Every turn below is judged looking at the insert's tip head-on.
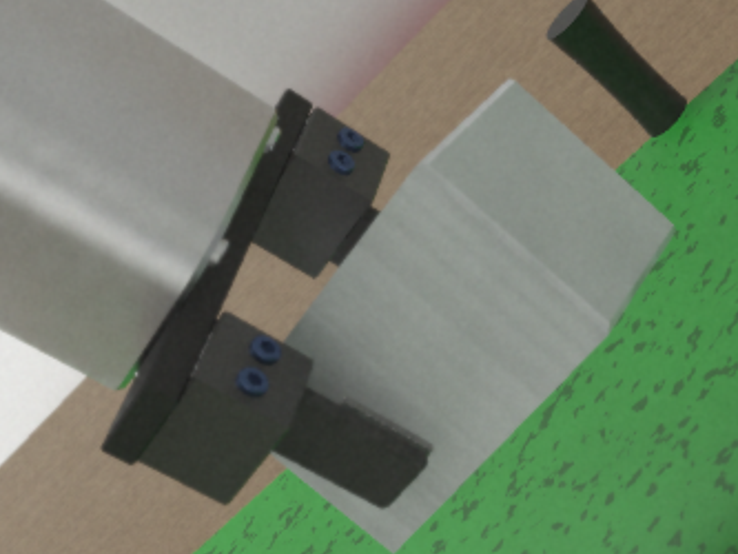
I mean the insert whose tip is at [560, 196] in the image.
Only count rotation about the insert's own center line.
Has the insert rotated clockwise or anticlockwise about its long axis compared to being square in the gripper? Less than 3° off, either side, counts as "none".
Clockwise
